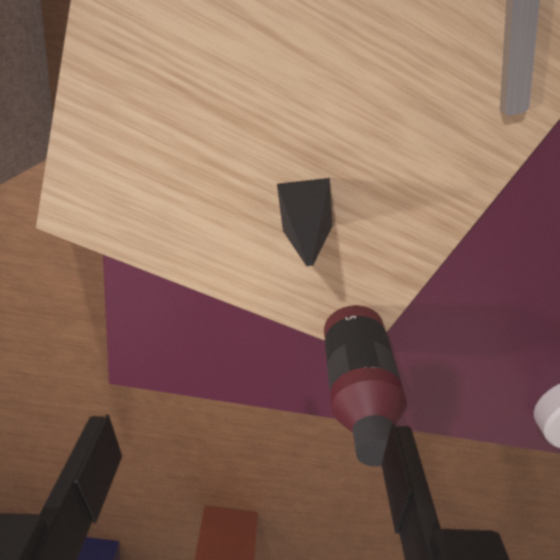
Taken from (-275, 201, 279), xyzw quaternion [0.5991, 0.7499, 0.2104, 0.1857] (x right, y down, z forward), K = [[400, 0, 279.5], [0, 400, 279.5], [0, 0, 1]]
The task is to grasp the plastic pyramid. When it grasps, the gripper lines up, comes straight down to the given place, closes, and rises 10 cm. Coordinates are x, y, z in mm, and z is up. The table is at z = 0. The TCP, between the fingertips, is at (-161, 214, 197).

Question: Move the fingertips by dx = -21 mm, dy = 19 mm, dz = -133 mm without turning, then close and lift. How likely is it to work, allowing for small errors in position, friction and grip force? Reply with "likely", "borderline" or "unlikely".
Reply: borderline
